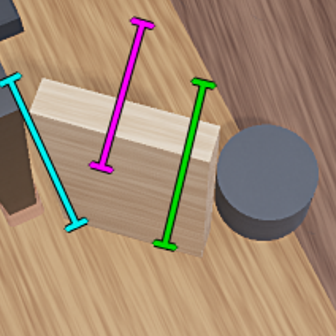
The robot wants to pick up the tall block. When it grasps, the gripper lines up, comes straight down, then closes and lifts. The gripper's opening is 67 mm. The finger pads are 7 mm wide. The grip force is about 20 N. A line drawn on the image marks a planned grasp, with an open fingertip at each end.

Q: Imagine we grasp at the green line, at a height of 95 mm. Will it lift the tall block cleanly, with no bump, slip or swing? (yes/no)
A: yes
